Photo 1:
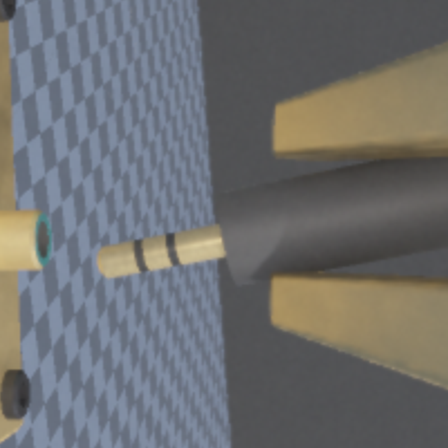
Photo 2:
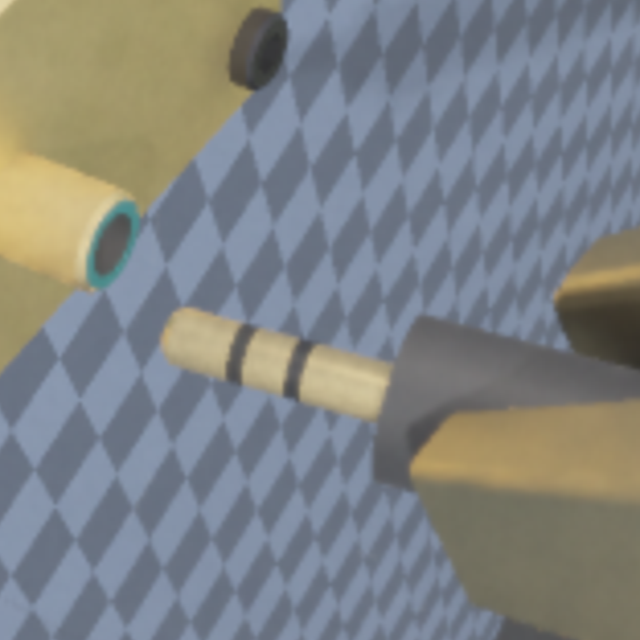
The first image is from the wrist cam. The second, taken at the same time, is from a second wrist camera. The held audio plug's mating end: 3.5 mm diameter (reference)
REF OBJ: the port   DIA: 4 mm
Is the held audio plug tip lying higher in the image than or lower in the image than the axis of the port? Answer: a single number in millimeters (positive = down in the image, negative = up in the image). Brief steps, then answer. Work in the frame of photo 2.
Tip at (169, 333), port at (112, 244)
Gap along the axis ≈ 5.7 mm
Pushed straight in, it lands at (89, 299)
Its miss has a component of 59.4 px down in the image
Scale that way ≈ 16.81 px/mm
Offset = 59.4 / 16.81 = 3.5 mm
Answer: 3.5
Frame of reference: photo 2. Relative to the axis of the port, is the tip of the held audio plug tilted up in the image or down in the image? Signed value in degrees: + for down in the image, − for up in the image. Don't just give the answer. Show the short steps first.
Tip at (169, 333)
10 mm back along its center line: (331, 379)
If it were straight, that would be at (319, 397)
The difference has a component of 21.9 px up in the image
At about 17.7 px/mm, that's 21.9 / 17.7 = 1.2 mm
Its rear end leans asin(1.2 / 10) = 7° that way, so its tip points down in the image
Answer: 7
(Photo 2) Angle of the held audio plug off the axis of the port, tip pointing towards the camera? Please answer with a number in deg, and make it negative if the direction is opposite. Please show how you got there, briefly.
If it were straight, the held audio plug would be seen about 66° from end-on
It's seen about 73° from end-on
Its rear end leans 73 - 66 = 7° farther from the camera, so its tip points closer to the camera
Answer: 7
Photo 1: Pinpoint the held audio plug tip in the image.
(100, 263)
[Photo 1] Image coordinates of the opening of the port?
(43, 239)
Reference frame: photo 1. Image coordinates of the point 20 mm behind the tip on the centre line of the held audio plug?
(287, 227)
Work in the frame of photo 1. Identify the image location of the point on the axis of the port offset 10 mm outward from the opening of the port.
(134, 238)
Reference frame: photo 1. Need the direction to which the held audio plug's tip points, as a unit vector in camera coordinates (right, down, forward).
[-0.94, 0.19, 0.29]
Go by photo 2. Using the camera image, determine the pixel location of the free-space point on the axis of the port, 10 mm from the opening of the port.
(256, 304)
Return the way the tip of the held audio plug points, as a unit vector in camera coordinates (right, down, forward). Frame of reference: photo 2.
[-0.91, -0.27, 0.32]
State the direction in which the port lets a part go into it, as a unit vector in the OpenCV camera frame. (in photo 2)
[-0.82, -0.38, 0.42]
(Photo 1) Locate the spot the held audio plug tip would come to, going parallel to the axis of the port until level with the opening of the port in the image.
(50, 263)
